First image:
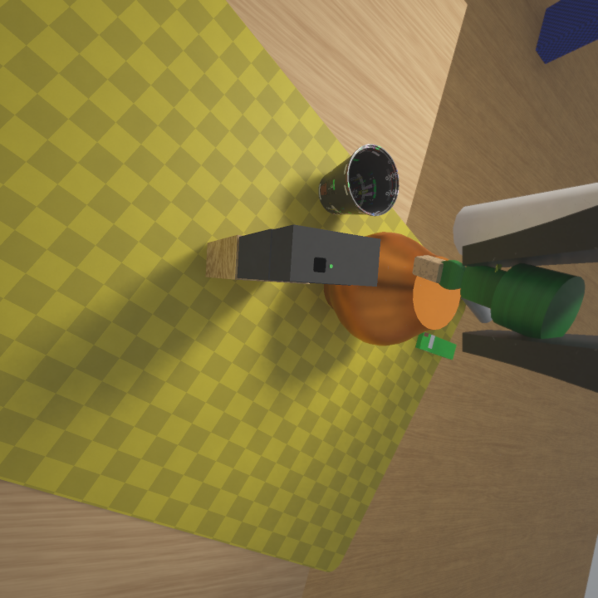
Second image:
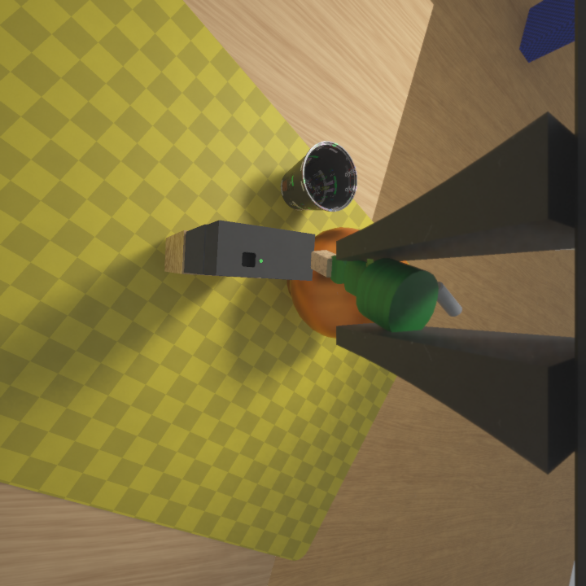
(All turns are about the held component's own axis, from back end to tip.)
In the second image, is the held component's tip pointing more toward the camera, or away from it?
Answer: Away
